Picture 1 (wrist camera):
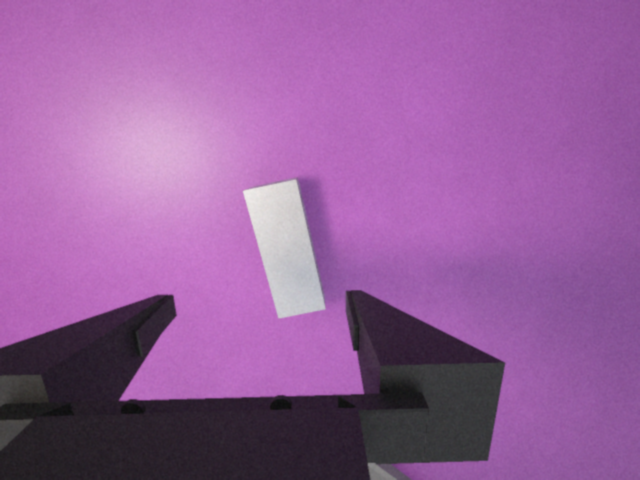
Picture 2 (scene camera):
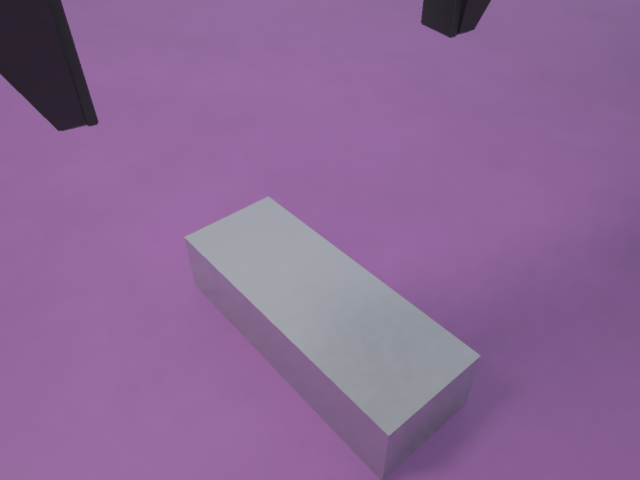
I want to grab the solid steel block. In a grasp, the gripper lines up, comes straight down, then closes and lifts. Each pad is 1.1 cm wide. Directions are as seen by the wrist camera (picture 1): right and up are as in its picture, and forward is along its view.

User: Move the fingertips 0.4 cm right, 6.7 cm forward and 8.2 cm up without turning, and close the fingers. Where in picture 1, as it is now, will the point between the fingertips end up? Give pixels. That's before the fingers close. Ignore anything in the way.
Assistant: (286, 161)

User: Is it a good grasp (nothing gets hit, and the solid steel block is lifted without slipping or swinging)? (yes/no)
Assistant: no
